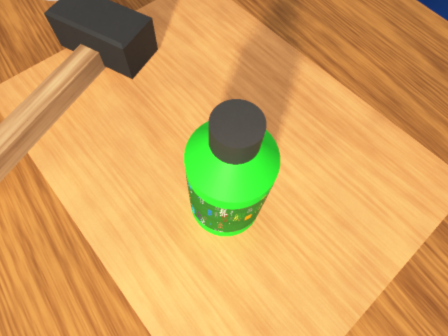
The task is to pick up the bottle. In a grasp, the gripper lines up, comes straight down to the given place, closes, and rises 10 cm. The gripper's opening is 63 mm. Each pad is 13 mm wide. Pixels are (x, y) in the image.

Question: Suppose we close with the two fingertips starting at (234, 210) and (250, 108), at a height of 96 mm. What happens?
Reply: It's held firmly, and lifts cleanly.
